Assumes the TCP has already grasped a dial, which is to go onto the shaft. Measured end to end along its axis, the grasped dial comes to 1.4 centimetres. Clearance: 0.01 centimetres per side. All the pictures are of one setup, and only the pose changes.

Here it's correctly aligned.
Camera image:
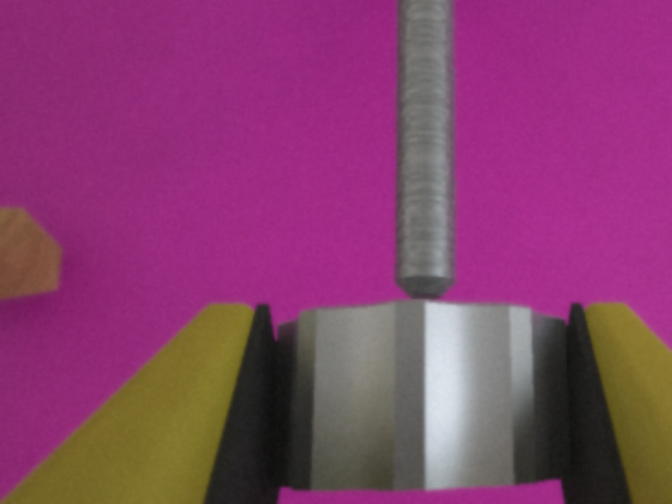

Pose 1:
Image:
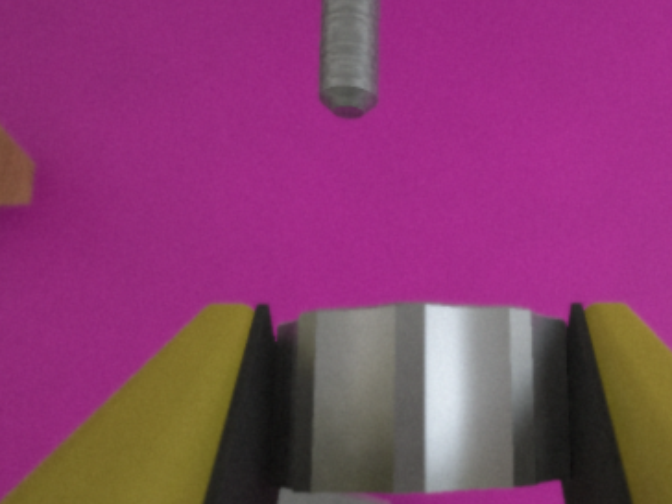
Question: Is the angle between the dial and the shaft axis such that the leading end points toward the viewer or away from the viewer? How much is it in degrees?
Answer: 0 degrees
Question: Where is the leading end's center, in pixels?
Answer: [425, 325]
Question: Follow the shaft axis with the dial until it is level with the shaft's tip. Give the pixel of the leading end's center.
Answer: [425, 114]

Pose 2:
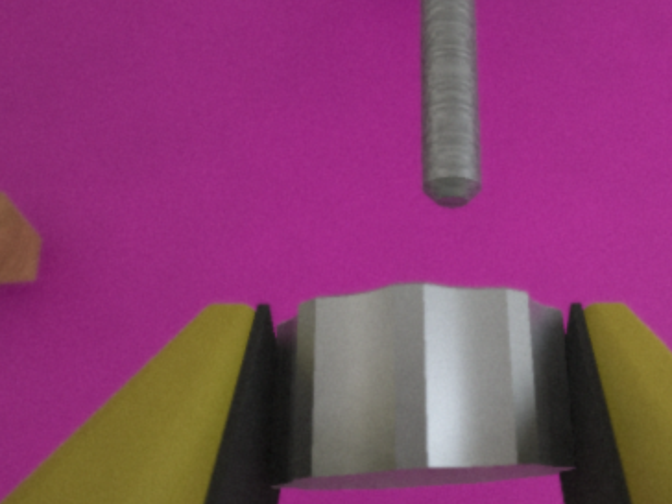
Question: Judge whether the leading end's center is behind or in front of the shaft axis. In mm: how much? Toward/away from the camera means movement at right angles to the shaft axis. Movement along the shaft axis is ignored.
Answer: 2.0 mm behind
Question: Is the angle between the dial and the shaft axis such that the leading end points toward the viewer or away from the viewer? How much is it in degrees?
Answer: 2 degrees away
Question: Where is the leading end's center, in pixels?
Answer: [423, 324]
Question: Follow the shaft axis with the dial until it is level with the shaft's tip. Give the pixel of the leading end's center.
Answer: [422, 210]

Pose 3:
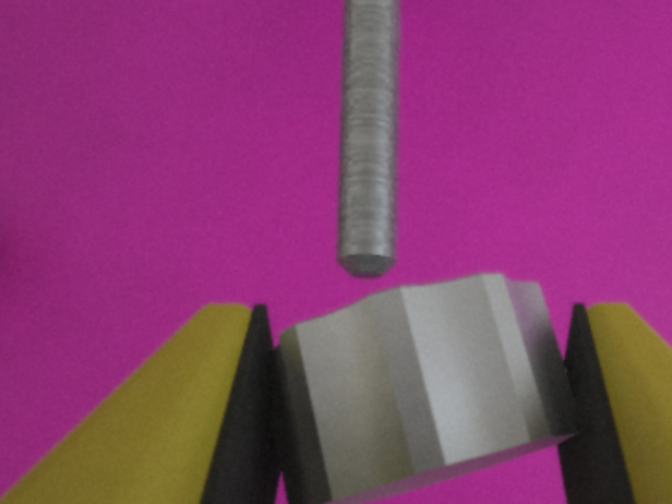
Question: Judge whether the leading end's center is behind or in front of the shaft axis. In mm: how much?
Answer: 1.7 mm in front
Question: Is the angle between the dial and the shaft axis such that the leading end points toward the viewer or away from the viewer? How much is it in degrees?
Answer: 6 degrees away
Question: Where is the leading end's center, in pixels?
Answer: [405, 326]
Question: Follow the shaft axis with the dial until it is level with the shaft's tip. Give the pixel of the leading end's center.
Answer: [405, 271]

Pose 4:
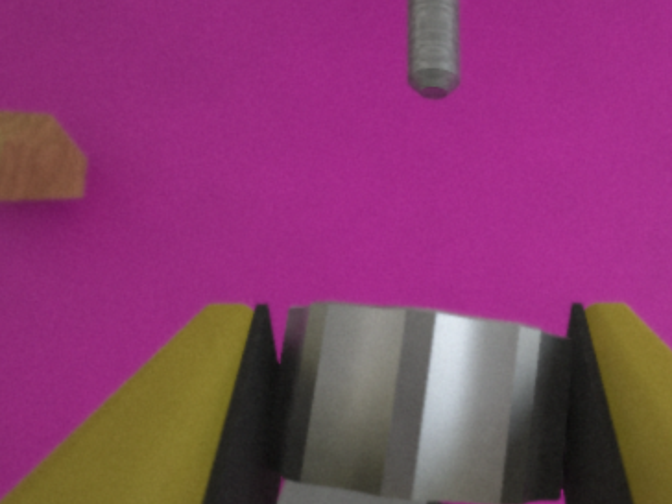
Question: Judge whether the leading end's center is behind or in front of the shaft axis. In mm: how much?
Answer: 5.4 mm in front
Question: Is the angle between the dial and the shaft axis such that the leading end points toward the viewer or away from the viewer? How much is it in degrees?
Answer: 3 degrees toward
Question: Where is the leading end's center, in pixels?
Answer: [435, 325]
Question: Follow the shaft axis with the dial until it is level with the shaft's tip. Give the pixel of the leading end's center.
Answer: [434, 68]

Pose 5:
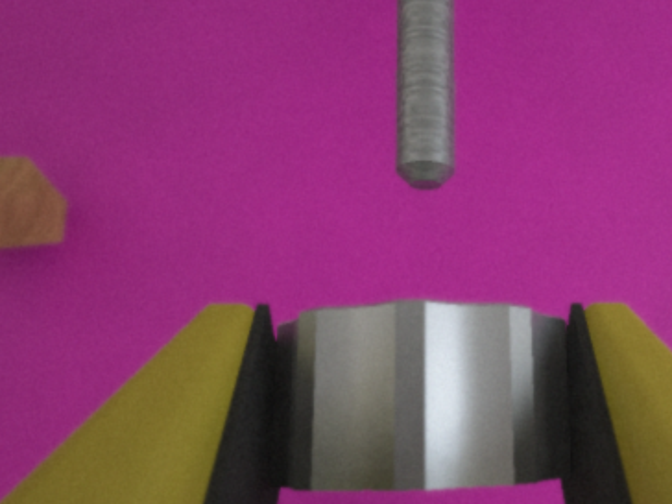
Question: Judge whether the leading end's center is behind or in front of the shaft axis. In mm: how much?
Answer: 0.1 mm behind
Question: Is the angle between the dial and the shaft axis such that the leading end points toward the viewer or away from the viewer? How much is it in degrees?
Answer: 0 degrees
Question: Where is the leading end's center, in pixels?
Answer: [425, 325]
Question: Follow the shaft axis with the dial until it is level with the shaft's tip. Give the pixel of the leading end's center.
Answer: [425, 185]
